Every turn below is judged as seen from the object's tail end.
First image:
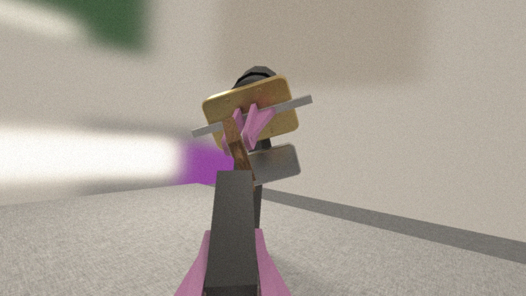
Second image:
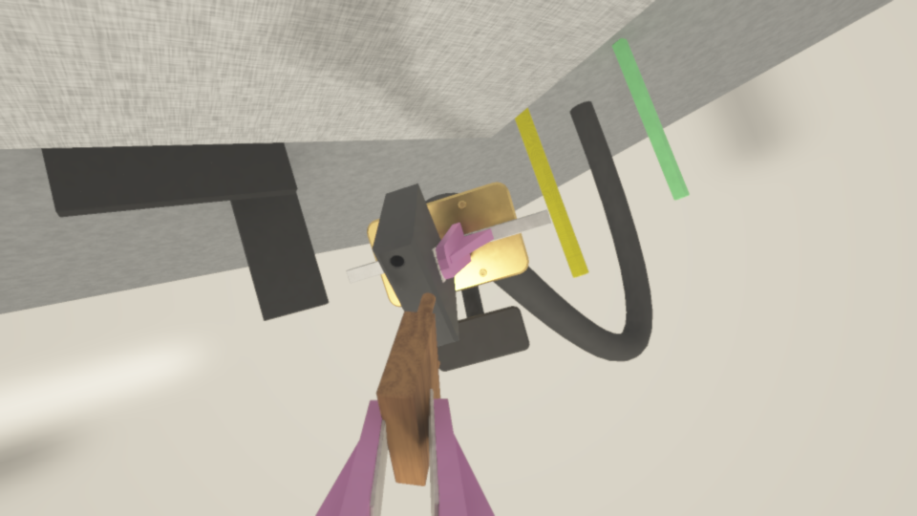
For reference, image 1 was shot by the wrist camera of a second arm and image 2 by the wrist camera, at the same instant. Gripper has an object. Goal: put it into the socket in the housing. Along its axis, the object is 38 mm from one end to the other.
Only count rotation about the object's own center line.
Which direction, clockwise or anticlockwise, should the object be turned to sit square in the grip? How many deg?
5 degrees clockwise
